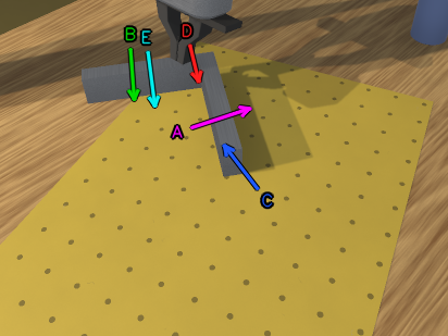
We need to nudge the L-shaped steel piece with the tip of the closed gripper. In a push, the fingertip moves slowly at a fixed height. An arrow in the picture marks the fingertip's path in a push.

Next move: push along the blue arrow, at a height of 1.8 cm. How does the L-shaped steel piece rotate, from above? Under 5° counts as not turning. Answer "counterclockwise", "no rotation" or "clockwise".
no rotation

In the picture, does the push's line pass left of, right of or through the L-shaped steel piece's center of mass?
Through it

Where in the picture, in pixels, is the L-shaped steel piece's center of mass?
(182, 94)

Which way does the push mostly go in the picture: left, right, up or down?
up

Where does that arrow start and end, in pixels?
From (257, 188) to (224, 145)
